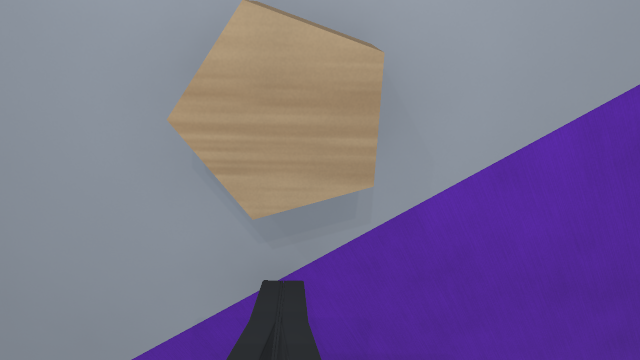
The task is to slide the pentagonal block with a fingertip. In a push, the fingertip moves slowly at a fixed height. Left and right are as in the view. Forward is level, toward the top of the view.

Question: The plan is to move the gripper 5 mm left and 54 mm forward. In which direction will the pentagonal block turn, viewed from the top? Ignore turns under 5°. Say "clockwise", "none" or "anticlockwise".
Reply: clockwise

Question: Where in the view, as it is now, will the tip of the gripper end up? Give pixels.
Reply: (262, 175)

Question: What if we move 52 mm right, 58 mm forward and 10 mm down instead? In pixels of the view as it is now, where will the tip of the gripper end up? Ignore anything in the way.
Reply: (426, 151)
